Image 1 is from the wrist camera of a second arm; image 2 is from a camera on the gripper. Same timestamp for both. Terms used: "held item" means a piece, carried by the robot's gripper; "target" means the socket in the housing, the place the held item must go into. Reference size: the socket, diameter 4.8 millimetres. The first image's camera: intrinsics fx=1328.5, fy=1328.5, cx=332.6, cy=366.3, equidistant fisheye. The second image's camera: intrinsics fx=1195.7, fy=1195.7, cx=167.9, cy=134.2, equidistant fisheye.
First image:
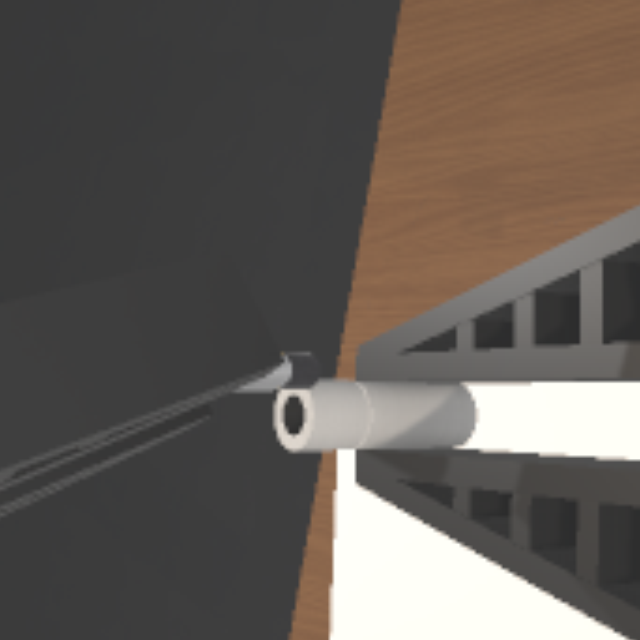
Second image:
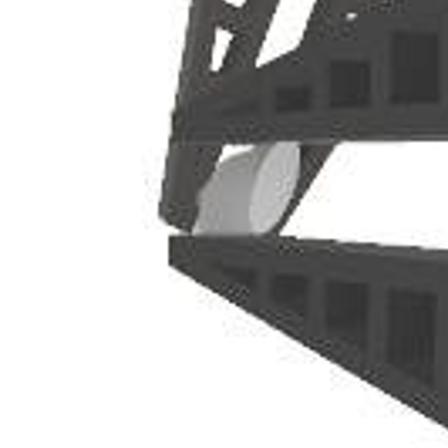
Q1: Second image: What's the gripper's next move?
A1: Tilt the piece's tail end 2 degrees down in the image, pivoting on its tip. Shift the piece 4 mm right and 5 mm down in the image. Then guide it straight in.

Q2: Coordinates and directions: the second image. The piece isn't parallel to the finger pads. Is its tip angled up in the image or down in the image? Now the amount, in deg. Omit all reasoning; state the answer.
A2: 4 degrees down

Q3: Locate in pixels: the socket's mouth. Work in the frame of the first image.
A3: (293, 415)

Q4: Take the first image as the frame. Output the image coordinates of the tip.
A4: (309, 371)

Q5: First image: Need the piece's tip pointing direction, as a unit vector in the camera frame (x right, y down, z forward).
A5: [0.79, 0.02, 0.61]

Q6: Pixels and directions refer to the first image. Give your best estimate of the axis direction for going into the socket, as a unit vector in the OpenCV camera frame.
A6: [0.82, 0.02, 0.58]

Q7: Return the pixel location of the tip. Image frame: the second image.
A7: (210, 198)

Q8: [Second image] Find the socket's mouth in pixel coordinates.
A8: (233, 231)

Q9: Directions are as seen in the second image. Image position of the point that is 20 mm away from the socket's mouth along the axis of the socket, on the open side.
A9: (265, 234)

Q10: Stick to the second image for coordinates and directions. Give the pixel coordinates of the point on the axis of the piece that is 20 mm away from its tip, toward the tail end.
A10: (241, 191)

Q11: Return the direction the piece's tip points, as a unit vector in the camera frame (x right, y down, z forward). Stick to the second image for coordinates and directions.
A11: [-0.18, 0.10, 0.98]

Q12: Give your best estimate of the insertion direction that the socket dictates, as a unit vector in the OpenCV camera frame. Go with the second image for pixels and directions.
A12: [-0.16, 0.06, 0.98]

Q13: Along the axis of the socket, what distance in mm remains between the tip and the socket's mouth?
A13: 0 mm

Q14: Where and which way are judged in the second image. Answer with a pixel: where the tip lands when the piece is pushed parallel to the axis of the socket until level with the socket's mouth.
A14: (209, 198)

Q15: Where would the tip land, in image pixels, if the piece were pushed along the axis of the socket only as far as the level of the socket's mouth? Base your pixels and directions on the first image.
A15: (310, 371)
